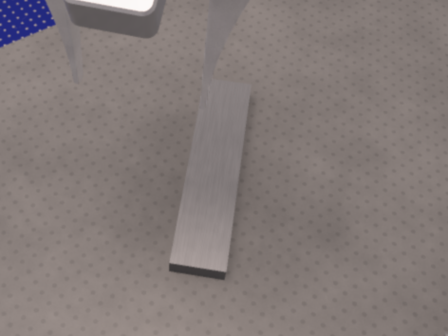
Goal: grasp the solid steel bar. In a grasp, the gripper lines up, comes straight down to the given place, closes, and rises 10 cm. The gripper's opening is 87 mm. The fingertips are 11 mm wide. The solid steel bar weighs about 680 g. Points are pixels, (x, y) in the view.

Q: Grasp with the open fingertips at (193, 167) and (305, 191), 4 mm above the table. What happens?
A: A finger hits the solid steel bar on the way in.
